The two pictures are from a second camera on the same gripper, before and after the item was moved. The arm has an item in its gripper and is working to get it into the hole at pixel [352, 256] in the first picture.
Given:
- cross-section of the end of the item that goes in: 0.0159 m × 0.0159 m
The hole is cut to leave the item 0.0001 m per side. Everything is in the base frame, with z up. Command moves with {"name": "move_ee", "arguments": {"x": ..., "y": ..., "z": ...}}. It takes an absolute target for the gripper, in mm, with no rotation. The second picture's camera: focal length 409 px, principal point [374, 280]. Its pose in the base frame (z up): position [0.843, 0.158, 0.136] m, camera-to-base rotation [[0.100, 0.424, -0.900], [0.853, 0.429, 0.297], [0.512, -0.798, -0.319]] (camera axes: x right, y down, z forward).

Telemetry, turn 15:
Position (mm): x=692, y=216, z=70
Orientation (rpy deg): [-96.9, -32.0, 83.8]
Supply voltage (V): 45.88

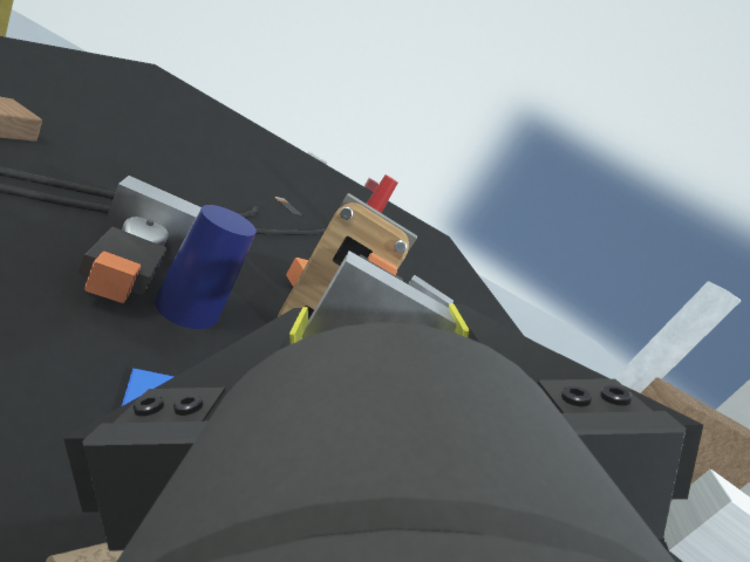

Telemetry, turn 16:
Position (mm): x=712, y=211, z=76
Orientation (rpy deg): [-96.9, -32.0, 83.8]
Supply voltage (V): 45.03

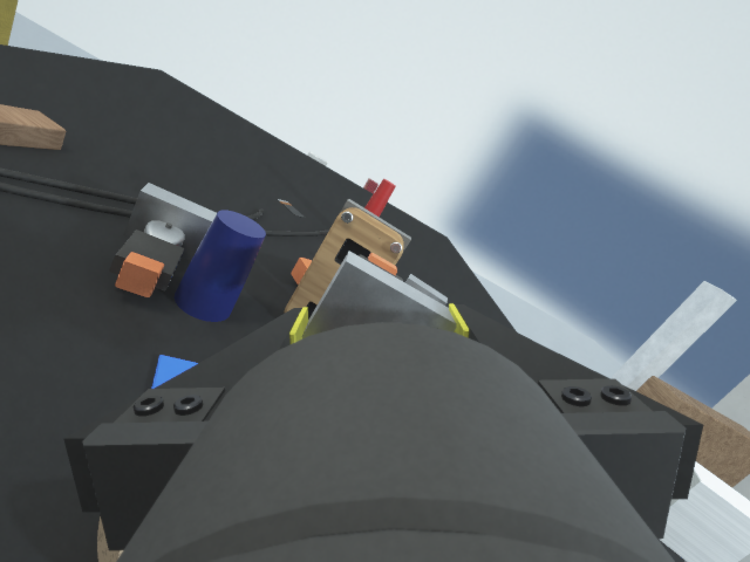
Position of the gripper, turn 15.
x=692, y=216, z=70
